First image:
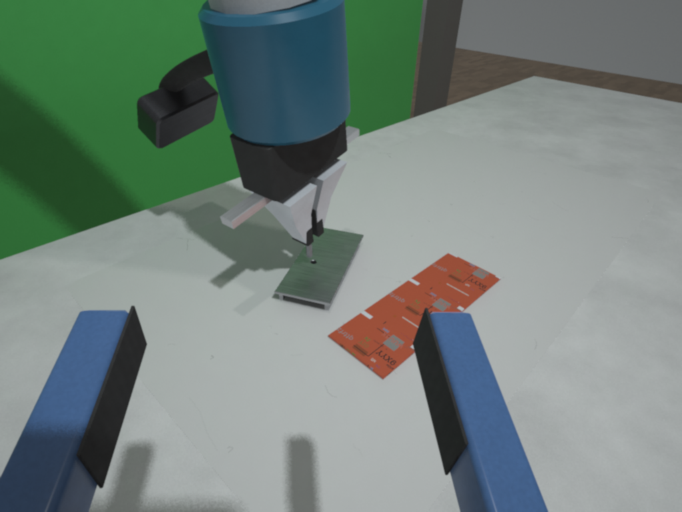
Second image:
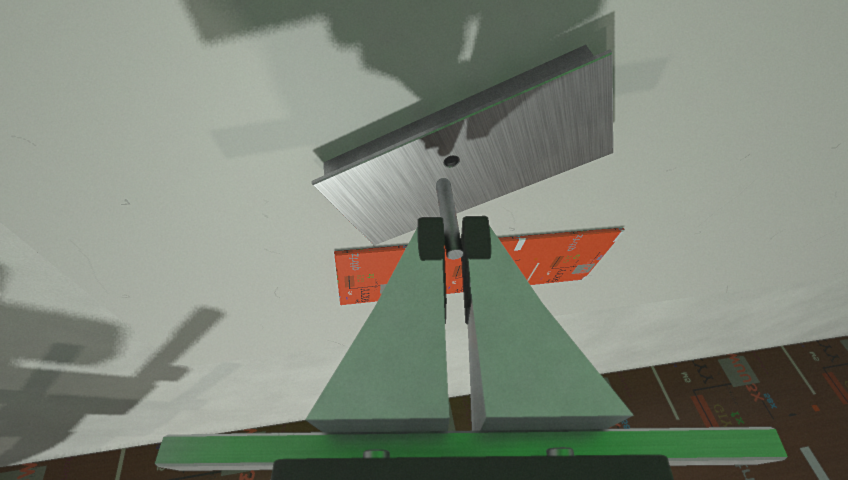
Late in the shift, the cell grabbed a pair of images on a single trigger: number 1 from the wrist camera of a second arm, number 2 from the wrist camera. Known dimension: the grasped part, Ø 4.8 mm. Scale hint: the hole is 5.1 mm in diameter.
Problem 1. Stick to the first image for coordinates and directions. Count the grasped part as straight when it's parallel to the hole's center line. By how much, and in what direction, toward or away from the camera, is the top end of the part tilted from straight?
3° toward the camera
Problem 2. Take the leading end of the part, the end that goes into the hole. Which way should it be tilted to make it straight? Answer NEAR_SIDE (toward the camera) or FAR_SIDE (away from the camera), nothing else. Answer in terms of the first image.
NEAR_SIDE
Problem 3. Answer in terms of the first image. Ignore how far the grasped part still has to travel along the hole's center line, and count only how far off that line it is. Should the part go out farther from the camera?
Yes
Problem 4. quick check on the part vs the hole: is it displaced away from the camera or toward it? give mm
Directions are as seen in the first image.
toward the camera, 3.4 mm
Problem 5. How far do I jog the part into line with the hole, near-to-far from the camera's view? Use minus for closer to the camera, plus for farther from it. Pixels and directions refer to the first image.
+3.4 mm
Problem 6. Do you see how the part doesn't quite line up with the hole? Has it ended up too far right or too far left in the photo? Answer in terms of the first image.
It's ended up too far left.
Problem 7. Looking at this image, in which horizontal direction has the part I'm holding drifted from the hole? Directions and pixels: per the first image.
To the left.
